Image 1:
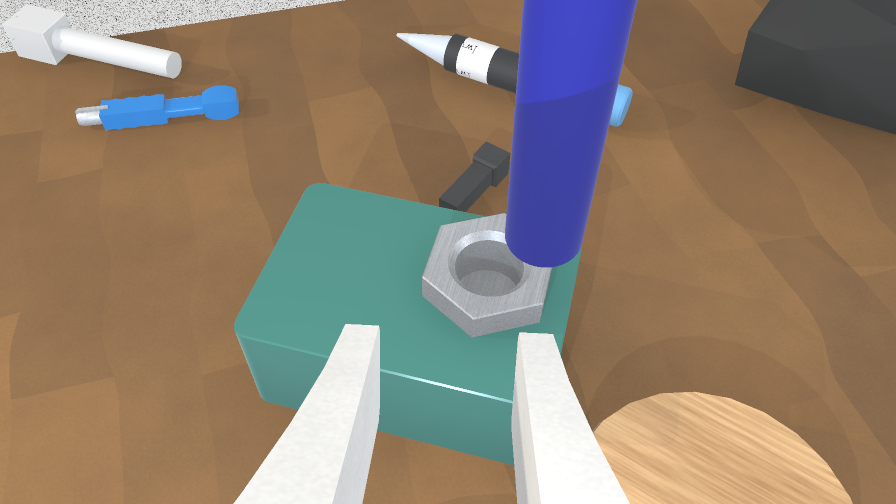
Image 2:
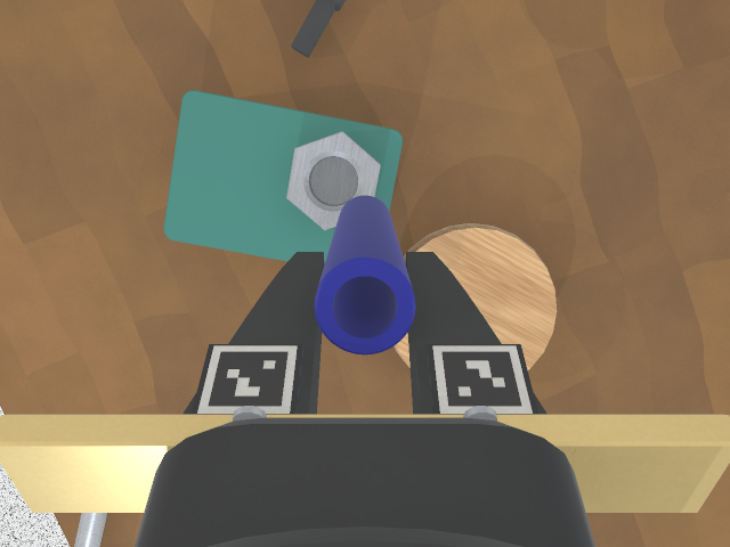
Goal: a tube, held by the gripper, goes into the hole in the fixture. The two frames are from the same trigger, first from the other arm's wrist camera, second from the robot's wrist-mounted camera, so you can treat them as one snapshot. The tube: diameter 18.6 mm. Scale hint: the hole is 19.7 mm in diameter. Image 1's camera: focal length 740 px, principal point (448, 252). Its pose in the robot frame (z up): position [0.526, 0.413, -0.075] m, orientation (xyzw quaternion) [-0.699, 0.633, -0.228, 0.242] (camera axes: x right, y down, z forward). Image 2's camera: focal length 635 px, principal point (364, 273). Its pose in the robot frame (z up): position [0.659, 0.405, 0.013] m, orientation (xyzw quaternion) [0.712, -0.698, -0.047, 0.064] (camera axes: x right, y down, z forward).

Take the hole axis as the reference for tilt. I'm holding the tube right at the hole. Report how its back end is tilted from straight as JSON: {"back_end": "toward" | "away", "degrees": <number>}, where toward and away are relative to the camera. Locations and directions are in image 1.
{"back_end": "toward", "degrees": 4}

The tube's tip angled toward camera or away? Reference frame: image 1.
away

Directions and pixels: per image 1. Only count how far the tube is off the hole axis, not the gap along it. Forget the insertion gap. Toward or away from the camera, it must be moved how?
Away from the camera

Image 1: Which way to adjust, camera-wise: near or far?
Far.

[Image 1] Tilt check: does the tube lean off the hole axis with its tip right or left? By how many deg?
1° right
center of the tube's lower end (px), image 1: (543, 235)
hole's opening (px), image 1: (489, 262)
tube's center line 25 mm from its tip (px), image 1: (554, 165)
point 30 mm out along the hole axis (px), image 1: (496, 188)
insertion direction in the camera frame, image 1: [-0.01, 0.63, 0.78]
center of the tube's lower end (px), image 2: (364, 221)
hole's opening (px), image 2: (333, 181)
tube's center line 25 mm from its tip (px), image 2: (364, 232)
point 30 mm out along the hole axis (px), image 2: (331, 182)
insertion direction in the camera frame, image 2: [-0.02, -0.16, 0.99]
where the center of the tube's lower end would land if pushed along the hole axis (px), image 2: (363, 216)
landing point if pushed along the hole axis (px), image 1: (531, 305)

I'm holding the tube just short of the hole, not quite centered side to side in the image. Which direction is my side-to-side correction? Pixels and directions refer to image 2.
Leftward.

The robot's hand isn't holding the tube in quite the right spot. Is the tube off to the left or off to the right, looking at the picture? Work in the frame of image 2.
It's off to the right.
